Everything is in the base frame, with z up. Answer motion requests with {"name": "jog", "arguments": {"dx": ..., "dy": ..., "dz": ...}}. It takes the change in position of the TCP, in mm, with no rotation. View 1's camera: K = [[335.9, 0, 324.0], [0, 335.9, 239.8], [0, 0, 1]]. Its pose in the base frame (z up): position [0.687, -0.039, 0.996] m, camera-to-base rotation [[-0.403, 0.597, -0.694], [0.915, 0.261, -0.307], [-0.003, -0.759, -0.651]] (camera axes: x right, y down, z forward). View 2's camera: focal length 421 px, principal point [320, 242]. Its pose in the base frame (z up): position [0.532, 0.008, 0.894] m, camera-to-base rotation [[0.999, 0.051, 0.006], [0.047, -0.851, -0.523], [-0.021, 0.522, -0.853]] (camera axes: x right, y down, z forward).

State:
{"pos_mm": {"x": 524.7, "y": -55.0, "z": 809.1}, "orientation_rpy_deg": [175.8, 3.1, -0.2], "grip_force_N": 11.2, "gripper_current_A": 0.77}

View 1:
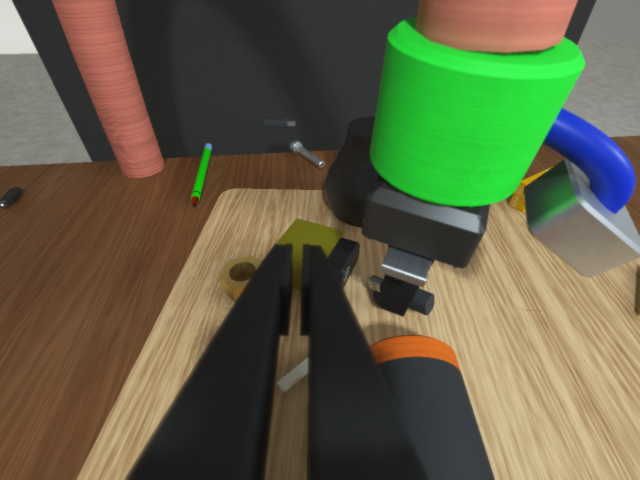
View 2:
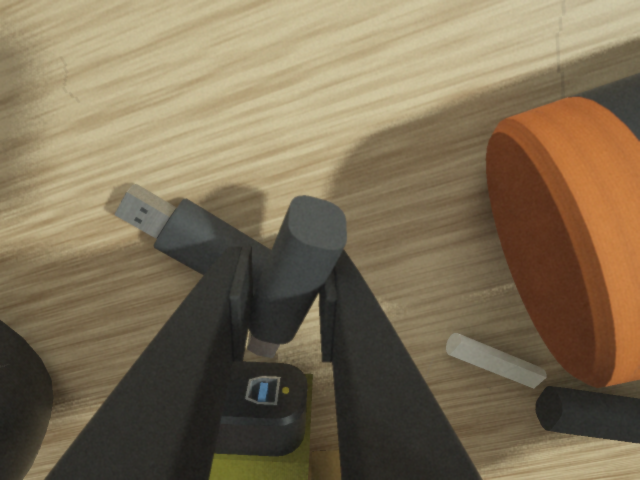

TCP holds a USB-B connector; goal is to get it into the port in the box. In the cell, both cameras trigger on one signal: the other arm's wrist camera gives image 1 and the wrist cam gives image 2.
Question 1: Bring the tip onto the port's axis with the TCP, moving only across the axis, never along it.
{"name": "jog", "arguments": {"dx": 0.1, "dy": 0.0, "dz": 0.1}}
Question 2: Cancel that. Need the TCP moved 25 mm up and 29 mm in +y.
{"name": "jog", "arguments": {"dx": 0.0, "dy": 29.0, "dz": 25.0}}
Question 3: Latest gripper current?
0.77 A
